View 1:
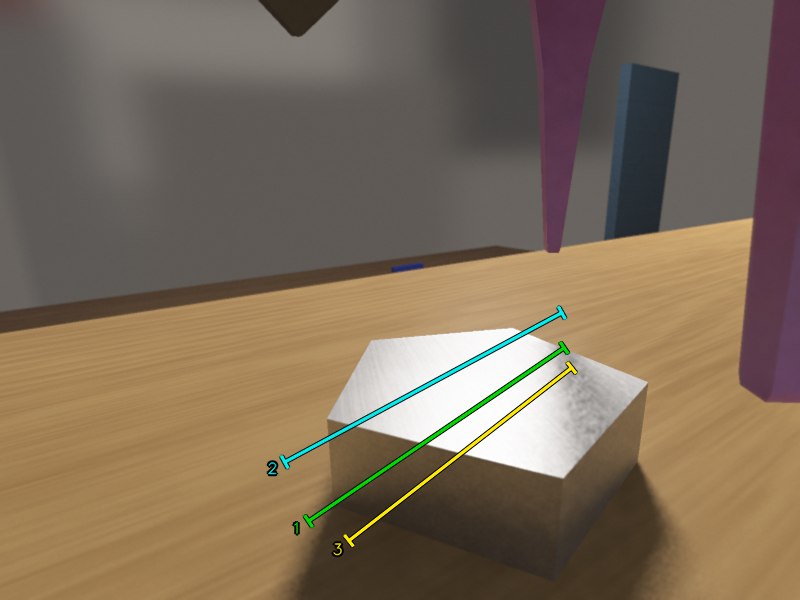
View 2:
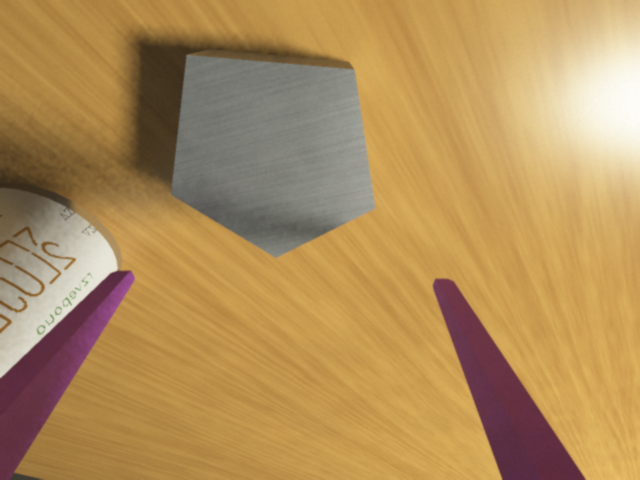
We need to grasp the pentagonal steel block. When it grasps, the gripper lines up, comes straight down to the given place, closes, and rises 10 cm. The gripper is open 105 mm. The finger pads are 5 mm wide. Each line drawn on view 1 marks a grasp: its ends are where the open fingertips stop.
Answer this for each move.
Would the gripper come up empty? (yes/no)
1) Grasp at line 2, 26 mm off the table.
yes
